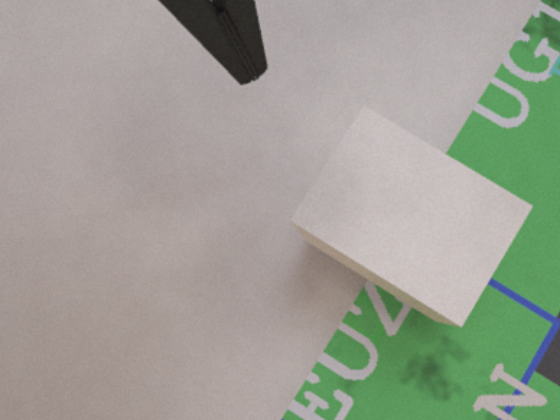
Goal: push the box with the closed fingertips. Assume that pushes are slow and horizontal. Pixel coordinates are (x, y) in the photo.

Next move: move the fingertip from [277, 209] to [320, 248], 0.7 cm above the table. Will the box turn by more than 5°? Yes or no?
Yes
